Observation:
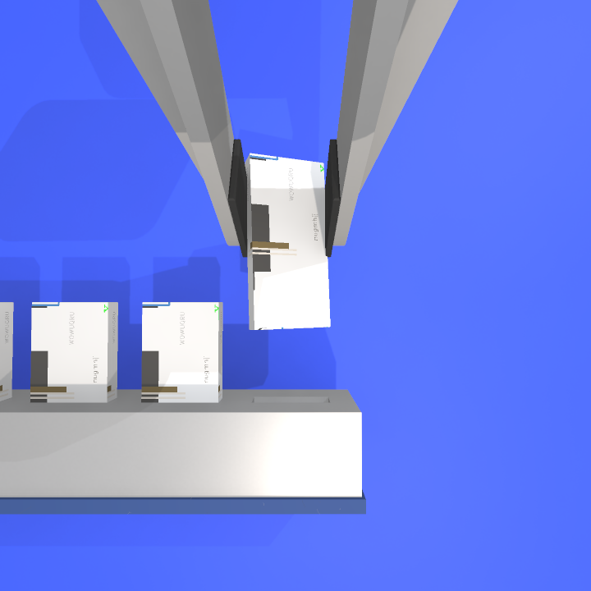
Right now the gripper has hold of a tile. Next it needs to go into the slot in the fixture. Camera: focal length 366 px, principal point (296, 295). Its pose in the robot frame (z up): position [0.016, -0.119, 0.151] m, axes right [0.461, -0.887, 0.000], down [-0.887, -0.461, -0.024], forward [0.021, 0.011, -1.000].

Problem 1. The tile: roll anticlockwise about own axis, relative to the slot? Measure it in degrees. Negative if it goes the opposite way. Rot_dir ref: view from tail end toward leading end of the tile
20.7
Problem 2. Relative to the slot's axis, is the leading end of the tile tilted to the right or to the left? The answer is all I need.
Right
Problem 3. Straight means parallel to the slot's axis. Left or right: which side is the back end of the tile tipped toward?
Left
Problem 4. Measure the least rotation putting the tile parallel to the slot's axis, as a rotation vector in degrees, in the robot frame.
[1, -2, -2]
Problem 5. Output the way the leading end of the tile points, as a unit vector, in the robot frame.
[-0.87, -0.49, 0.05]
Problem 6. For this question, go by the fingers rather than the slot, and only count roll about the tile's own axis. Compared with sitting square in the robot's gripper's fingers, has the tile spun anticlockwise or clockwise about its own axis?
Anticlockwise
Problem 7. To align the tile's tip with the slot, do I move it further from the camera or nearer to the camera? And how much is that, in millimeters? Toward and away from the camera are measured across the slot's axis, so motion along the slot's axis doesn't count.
Further, 7 mm
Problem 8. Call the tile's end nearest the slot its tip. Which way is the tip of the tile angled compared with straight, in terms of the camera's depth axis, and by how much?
Toward the camera, 2.8°
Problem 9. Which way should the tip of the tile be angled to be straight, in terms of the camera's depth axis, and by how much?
Away from the camera, 2.8°
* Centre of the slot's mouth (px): (291, 399)
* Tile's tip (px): (290, 328)
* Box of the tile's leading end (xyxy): [249, 327, 330, 330]
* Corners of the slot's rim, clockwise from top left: (254, 396), (328, 396), (330, 402), (251, 402)
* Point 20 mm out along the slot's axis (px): (291, 338)
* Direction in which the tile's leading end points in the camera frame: [0.03, 1.00, -0.07]
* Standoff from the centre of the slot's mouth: 24 mm
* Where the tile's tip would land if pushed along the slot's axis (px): (290, 405)
